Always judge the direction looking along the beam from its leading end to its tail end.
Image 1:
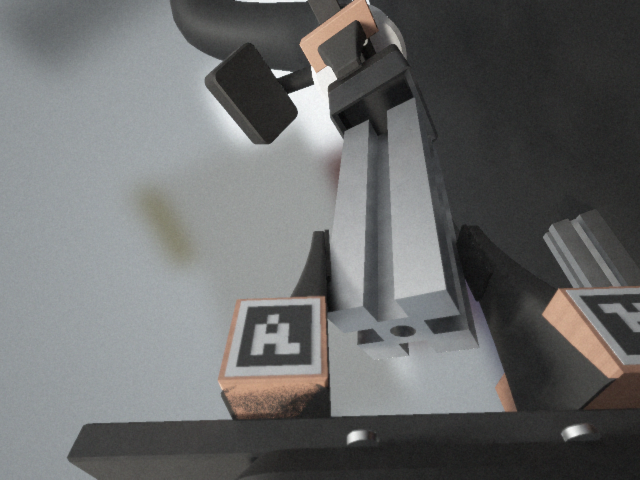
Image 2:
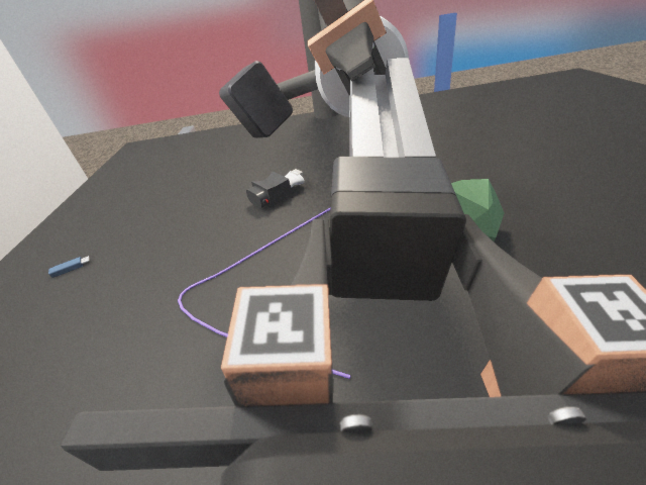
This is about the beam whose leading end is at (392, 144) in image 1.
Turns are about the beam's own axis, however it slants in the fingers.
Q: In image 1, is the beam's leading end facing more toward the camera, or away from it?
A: Away
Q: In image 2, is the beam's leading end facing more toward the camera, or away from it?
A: Toward
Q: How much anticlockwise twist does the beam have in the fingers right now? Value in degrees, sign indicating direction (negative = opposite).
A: -30
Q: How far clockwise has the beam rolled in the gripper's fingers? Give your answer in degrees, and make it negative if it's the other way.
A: 30
